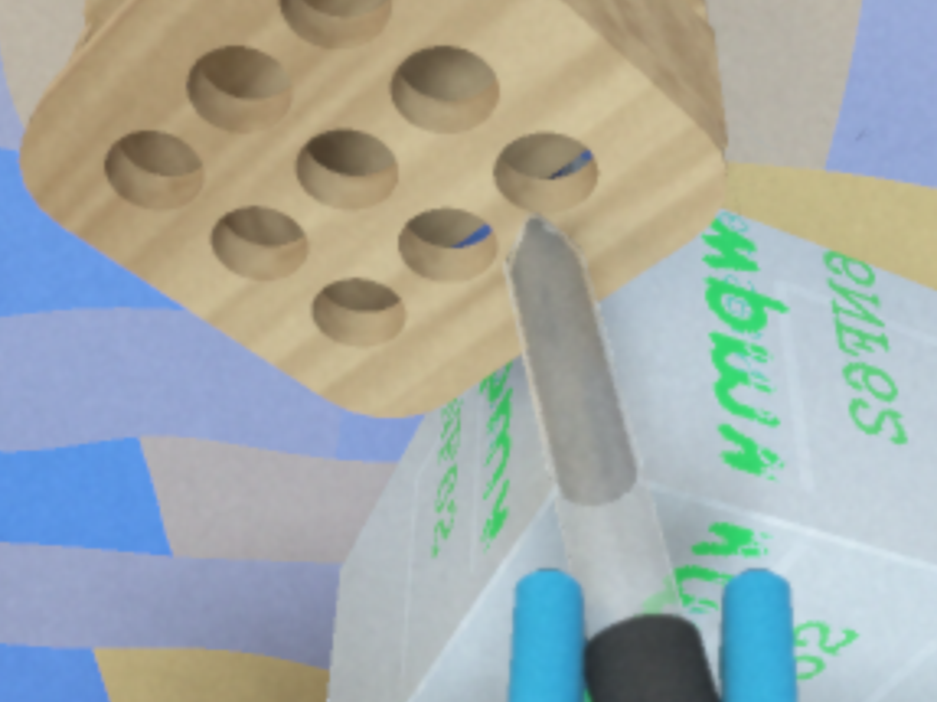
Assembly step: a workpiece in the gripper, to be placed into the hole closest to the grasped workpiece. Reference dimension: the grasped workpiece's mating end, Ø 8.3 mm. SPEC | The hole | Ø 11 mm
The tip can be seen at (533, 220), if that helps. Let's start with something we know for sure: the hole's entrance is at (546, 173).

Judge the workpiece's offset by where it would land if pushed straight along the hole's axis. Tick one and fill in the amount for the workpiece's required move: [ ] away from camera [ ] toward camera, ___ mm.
Toward camera, 3.5 mm

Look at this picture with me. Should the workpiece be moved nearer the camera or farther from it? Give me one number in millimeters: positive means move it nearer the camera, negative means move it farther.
+3.5 mm

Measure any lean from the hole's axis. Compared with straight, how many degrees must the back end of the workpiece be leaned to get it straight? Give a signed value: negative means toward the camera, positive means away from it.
+2°

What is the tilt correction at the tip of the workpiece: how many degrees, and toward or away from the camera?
2° toward the camera

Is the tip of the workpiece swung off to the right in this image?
No.

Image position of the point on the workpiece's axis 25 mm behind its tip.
(574, 385)

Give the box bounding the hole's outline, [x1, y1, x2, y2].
[494, 132, 598, 213]

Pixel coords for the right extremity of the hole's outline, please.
(598, 175)

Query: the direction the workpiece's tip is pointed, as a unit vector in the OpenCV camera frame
[-0.21, -0.75, 0.62]

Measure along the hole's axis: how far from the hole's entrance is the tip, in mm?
3.5 mm

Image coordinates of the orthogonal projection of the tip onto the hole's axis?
(545, 194)

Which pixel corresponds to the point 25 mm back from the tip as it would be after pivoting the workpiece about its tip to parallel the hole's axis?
(528, 394)

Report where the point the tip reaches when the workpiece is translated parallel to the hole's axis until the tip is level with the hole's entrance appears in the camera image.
(534, 199)

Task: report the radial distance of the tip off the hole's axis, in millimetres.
3.7
